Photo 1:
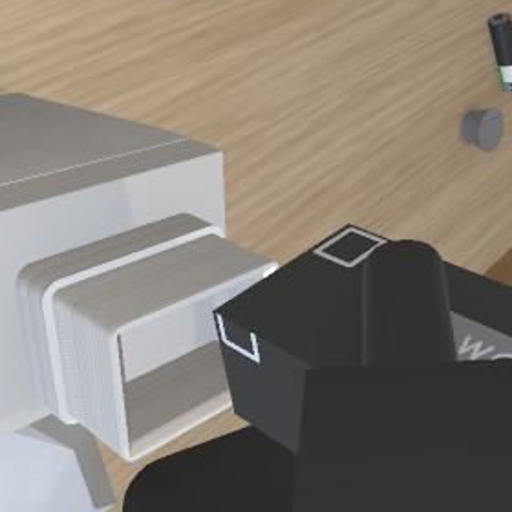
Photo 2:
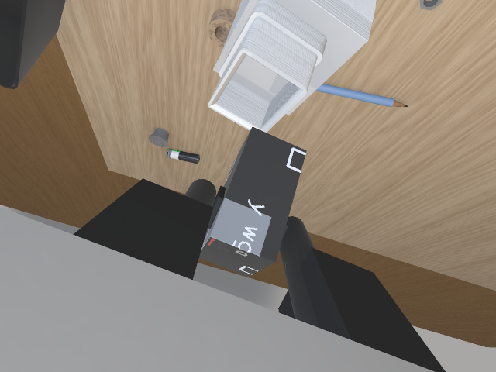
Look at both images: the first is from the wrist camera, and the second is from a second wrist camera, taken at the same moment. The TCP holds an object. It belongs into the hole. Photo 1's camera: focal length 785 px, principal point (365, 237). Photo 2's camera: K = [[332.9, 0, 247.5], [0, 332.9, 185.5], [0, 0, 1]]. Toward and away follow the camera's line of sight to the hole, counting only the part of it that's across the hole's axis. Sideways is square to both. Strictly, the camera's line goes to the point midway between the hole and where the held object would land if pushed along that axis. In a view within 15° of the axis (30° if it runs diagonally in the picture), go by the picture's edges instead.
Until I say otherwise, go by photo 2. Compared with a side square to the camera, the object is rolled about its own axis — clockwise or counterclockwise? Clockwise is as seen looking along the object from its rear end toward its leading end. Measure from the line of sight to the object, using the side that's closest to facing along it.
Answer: clockwise

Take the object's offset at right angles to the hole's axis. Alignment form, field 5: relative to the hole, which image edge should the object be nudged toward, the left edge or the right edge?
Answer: Left edge

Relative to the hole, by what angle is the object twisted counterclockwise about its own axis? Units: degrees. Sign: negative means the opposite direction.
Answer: 10

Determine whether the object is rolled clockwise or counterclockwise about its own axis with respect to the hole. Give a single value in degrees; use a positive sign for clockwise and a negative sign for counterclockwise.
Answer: -10

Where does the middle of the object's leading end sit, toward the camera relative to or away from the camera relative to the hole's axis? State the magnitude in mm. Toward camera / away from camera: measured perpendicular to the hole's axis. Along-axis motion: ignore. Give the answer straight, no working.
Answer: away, 10.0 mm
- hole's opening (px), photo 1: (206, 357)
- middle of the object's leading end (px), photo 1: (292, 315)
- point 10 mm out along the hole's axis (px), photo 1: (235, 375)
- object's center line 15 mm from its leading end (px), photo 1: (347, 343)
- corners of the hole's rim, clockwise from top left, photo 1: (126, 339), (269, 276), (270, 372), (137, 446)
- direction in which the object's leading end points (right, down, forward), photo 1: [-0.75, -0.30, 0.58]
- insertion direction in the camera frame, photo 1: [-0.75, -0.30, 0.58]
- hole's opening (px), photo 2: (253, 99)
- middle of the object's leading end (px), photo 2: (266, 158)
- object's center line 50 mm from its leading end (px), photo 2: (231, 258)
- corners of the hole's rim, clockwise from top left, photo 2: (245, 57), (298, 91), (259, 131), (214, 106)
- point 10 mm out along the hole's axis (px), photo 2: (246, 115)
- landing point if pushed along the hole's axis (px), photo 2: (277, 123)
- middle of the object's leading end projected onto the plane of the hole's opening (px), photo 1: (223, 279)
